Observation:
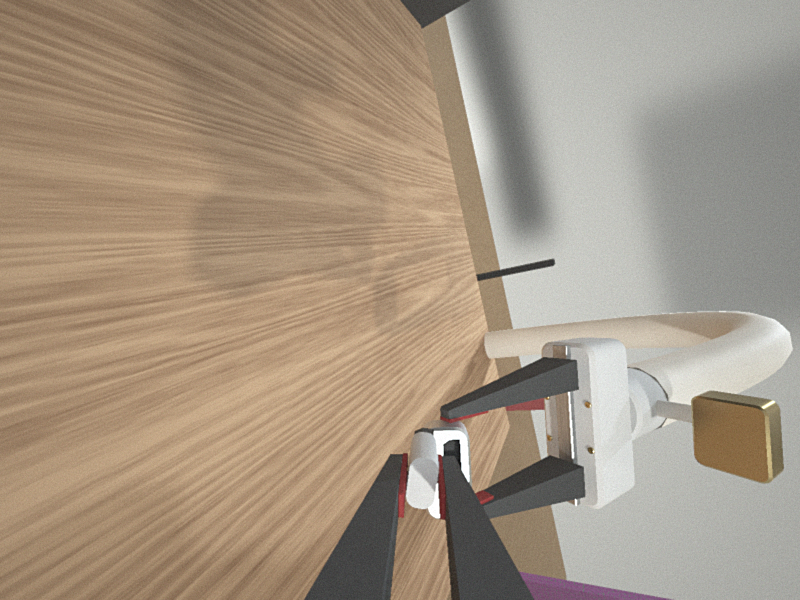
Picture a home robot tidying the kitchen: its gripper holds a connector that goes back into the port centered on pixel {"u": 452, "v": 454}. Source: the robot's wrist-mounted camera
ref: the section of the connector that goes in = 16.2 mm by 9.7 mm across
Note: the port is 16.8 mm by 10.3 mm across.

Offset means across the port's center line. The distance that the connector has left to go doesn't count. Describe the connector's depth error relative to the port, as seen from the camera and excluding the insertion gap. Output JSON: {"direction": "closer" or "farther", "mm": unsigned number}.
{"direction": "closer", "mm": 14}
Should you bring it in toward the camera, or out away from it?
Out away from it
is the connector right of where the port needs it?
no
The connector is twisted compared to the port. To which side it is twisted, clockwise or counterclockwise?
Clockwise
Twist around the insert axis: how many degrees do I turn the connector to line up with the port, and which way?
10°, counterclockwise
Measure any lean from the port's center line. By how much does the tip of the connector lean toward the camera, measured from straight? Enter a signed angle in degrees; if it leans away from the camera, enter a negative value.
5°
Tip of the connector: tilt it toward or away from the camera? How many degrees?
Away, 5°
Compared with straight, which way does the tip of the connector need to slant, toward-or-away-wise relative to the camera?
Away from the camera
